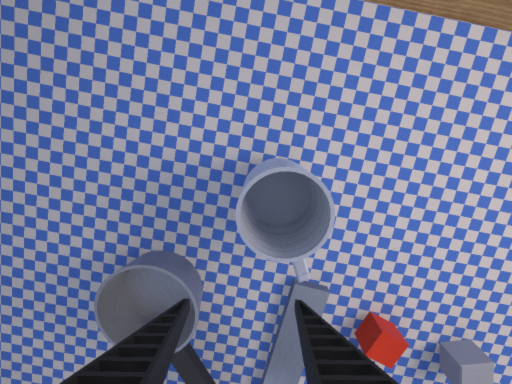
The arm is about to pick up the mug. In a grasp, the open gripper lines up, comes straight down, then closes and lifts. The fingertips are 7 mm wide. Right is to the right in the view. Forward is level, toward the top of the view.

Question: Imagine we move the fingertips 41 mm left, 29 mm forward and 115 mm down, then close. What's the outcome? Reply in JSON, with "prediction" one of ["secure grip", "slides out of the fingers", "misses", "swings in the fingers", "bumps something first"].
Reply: {"prediction": "bumps something first"}

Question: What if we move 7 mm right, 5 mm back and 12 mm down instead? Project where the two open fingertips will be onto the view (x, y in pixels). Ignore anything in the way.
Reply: (207, 298) and (303, 299)

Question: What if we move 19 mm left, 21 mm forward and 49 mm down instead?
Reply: (180, 237) and (261, 237)

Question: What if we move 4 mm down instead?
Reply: (191, 299) and (293, 300)

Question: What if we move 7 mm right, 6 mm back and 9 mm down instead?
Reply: (205, 303) and (304, 304)

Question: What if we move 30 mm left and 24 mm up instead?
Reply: (115, 333) and (239, 335)

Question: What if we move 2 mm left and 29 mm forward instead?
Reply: (183, 256) and (292, 257)

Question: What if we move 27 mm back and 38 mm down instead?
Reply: (204, 305) and (287, 306)
